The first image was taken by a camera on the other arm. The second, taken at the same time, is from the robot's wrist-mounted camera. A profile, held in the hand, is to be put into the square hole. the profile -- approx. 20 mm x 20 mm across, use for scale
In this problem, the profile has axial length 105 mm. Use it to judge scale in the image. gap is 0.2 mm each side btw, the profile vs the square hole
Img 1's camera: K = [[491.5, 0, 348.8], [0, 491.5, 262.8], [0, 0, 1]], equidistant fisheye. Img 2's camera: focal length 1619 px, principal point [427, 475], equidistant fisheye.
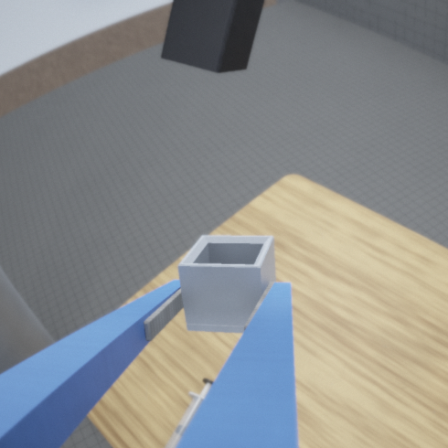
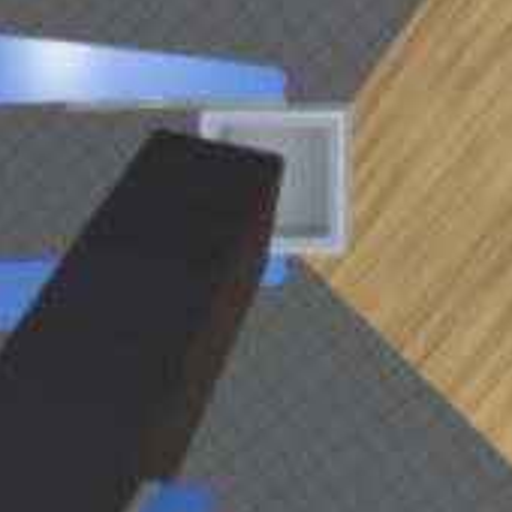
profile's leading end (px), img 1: [204, 63]
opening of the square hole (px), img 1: [228, 249]
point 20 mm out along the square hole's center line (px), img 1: [223, 190]
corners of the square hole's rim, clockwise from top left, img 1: [207, 238], [263, 238], [252, 262], [189, 261]
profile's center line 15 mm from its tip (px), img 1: [216, 14]
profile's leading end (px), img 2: [208, 203]
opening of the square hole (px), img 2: [272, 183]
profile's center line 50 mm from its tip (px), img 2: [118, 366]
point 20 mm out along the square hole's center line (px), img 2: [259, 195]
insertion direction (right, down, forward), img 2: [0.01, -0.28, 0.96]
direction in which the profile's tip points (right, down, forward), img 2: [0.10, -0.53, 0.84]
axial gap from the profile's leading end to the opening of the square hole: 60.1 mm
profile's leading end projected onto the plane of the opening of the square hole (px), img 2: [256, 165]
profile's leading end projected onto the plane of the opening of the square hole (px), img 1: [216, 252]
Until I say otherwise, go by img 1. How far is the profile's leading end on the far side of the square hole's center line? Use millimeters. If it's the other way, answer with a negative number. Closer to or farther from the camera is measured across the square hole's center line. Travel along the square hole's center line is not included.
-1.8
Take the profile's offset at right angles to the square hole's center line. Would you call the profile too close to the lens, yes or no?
Yes
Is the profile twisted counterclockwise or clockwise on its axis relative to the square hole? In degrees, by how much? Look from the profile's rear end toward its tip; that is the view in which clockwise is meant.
clockwise, 12°
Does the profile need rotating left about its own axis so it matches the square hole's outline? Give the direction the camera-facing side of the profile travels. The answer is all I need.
no
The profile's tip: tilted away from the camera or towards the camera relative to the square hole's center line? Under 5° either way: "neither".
away
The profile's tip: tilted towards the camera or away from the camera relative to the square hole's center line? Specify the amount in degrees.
away, 9°
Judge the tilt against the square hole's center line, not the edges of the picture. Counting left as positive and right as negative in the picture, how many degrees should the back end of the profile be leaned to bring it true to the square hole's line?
14°
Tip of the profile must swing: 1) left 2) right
2
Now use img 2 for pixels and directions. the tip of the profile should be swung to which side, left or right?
left
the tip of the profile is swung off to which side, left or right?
right
